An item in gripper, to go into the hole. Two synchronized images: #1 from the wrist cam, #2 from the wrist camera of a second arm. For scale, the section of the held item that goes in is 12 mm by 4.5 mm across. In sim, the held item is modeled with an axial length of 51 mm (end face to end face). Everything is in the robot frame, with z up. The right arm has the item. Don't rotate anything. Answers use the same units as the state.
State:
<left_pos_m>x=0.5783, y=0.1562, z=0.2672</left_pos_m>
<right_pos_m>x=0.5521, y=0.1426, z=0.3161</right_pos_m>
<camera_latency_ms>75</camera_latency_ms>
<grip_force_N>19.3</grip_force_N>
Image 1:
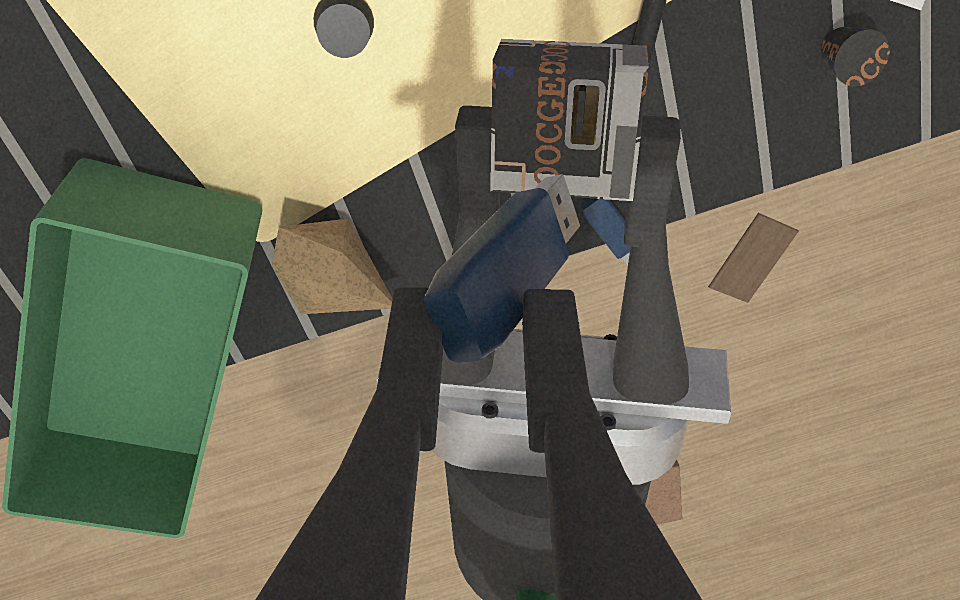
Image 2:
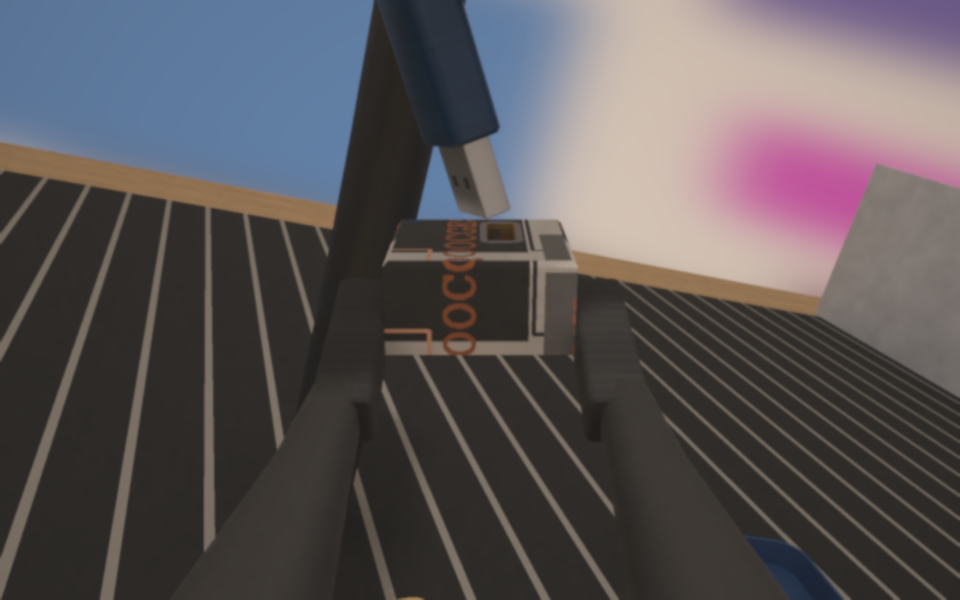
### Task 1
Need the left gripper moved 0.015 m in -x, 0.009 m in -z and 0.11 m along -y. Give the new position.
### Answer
x=0.5633, y=0.0462, z=0.2582
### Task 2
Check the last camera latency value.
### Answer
75 ms
